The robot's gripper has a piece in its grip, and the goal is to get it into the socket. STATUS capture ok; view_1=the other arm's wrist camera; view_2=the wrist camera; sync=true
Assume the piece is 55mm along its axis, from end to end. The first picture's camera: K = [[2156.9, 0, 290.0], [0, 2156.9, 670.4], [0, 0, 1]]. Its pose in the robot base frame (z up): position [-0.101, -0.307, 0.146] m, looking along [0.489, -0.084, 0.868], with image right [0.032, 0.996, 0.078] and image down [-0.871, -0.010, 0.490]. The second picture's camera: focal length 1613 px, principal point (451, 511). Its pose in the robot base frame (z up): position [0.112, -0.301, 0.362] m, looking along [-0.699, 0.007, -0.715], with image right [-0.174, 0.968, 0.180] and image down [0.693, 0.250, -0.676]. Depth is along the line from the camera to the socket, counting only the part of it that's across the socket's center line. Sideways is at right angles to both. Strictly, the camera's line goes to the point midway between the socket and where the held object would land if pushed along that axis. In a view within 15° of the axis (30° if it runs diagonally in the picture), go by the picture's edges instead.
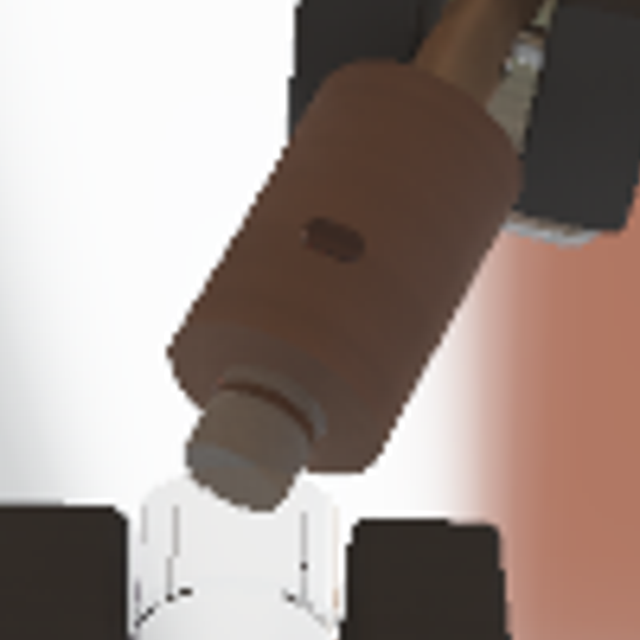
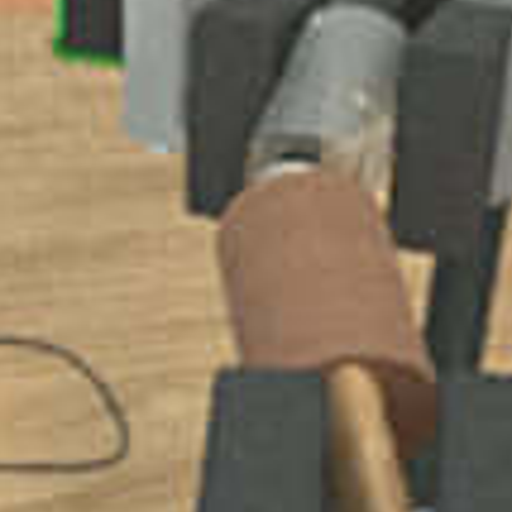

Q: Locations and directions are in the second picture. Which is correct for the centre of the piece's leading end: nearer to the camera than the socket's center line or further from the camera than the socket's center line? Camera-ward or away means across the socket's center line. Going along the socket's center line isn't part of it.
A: nearer
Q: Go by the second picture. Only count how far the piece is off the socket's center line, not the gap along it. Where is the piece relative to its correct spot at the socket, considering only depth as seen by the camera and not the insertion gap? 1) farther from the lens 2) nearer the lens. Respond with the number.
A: 2
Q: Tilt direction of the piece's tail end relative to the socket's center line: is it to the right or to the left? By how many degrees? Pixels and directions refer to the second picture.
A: 23 deg right
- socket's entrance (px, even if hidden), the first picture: (240, 515)
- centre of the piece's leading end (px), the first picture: (230, 478)
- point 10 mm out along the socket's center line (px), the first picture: (245, 385)
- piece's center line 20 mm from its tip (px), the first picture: (354, 257)
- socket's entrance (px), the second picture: (307, 187)
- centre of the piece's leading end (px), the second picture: (289, 192)
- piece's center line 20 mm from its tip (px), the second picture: (325, 334)
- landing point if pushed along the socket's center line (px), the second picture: (299, 166)
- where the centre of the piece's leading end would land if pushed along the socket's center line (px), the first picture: (228, 533)
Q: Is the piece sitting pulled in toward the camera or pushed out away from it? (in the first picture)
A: Pushed out away from the camera, 3 mm.
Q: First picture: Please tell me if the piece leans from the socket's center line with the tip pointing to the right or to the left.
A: left
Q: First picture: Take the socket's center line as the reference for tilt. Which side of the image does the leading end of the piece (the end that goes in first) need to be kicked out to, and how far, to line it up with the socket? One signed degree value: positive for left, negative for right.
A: -24°
